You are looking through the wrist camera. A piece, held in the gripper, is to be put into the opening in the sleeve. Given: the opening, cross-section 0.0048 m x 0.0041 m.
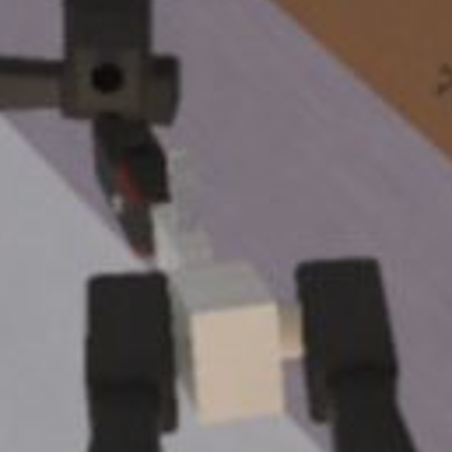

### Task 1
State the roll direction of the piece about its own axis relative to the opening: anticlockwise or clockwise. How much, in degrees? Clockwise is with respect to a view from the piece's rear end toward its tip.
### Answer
anticlockwise, 4°
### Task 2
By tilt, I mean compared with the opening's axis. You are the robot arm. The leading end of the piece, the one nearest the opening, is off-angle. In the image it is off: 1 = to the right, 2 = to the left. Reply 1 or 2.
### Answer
2
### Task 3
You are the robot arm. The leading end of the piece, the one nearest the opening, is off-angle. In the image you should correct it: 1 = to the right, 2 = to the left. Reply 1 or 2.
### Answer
1
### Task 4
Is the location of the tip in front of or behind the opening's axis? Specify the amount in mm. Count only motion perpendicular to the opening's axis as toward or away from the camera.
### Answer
behind, 2.0 mm
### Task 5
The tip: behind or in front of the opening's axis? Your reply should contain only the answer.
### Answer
behind
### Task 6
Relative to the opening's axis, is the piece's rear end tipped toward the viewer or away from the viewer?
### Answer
toward
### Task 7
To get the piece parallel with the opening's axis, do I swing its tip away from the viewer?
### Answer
no
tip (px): [108, 125]
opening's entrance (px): [107, 78]
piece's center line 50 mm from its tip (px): [184, 266]
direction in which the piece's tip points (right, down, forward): [-0.21, -0.34, 0.92]
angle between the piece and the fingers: 18°
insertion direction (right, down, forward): [-0.06, -0.53, 0.85]
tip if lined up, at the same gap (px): [108, 110]
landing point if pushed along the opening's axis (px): [107, 92]
